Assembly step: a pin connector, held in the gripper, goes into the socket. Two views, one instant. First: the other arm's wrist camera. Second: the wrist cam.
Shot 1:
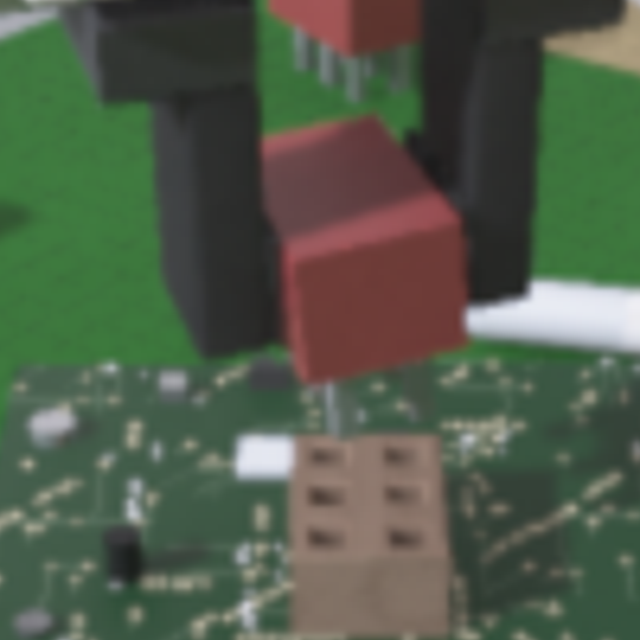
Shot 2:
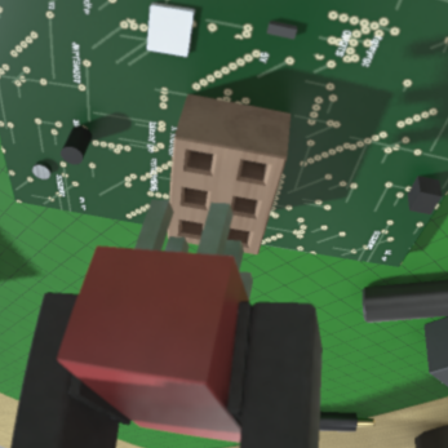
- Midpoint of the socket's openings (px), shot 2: (220, 203)
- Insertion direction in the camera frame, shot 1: [-0.02, 0.84, 0.54]
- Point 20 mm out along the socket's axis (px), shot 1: (367, 381)
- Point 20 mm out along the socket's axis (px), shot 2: (208, 274)
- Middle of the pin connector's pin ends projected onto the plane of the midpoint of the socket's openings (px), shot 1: (358, 472)
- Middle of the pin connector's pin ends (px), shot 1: (358, 383)
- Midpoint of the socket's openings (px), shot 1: (368, 492)
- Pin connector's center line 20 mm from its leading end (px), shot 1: (346, 273)
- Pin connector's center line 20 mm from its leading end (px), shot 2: (183, 331)

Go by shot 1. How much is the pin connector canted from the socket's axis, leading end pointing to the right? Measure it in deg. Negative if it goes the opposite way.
4.7

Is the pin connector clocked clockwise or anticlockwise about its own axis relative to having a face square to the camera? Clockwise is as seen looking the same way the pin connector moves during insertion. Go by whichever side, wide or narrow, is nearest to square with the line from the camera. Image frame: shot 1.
Anticlockwise

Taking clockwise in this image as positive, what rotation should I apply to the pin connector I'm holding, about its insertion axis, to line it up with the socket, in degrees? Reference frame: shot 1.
+17.7°
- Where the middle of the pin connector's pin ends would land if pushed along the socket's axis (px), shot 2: (216, 185)
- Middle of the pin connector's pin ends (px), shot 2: (206, 243)

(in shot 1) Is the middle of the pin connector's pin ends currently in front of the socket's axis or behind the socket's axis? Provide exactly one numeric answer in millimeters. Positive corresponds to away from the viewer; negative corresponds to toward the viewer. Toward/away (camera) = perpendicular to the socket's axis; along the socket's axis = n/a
5.8

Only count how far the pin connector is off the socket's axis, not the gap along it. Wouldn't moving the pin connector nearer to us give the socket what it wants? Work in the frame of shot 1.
Yes

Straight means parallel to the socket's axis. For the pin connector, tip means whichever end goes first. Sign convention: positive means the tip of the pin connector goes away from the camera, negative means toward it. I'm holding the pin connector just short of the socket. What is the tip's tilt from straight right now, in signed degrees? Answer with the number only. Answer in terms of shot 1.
4.4

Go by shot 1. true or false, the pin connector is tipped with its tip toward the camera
false

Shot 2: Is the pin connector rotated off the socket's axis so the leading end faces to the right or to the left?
Right

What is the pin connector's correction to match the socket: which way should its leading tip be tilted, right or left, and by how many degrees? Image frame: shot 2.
Left, 4.7 degrees
